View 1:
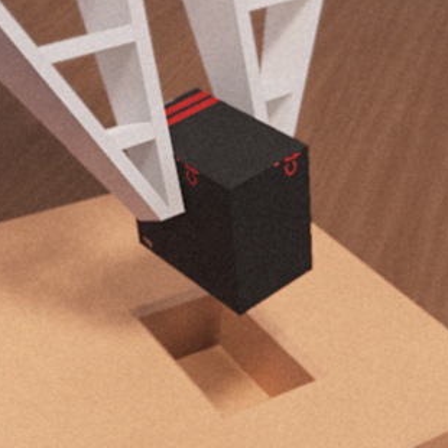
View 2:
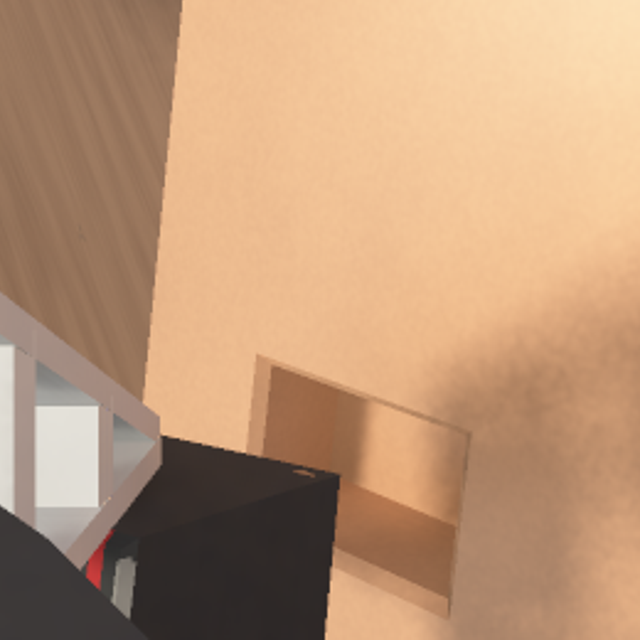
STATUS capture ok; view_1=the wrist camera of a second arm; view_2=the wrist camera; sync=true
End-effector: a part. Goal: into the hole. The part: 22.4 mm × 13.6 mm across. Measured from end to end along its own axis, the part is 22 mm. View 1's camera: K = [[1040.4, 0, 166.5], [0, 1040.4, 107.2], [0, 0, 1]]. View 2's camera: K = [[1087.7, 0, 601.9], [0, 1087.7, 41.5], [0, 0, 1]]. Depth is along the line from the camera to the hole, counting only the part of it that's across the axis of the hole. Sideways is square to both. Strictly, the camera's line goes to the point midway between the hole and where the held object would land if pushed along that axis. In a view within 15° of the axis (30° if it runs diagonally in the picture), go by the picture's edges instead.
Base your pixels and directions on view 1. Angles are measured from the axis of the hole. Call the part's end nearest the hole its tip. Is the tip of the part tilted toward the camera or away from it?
away
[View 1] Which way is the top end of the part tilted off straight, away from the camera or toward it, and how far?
Toward the camera, 5 degrees
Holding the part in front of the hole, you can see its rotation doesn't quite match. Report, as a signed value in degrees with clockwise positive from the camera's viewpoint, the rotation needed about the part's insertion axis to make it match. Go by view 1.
+8 degrees
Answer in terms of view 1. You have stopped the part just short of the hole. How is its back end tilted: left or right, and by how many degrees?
Left, 7°
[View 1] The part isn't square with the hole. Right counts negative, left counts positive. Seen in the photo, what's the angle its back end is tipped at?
7°
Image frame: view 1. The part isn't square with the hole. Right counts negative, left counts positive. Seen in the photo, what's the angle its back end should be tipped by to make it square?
-7°
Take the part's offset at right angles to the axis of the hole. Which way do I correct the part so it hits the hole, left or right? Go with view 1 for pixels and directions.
right
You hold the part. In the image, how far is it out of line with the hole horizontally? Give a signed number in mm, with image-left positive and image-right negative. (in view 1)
+1 mm
